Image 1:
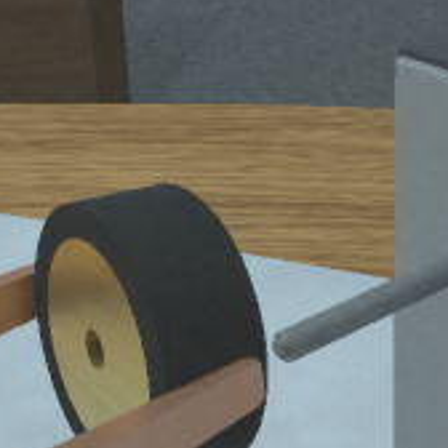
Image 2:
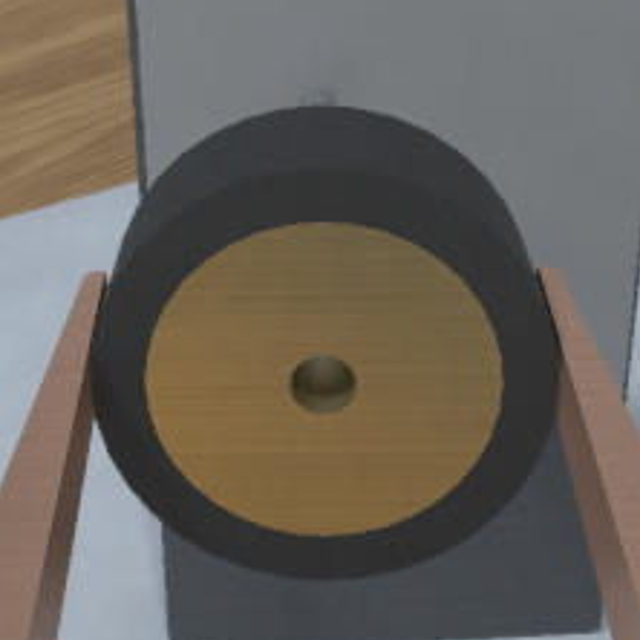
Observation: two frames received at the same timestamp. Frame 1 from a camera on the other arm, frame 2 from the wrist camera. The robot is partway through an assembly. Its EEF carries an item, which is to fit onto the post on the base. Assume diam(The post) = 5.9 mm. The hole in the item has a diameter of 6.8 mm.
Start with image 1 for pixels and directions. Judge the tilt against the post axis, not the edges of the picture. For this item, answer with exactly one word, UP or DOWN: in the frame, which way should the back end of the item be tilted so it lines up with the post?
DOWN
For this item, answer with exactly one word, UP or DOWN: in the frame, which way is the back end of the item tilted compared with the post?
UP
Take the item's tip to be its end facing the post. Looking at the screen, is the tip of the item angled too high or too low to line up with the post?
Too low
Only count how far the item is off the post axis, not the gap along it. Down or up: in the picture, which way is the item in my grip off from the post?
up
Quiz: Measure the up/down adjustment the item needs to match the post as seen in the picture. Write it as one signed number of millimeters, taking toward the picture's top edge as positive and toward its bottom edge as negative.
-10 mm
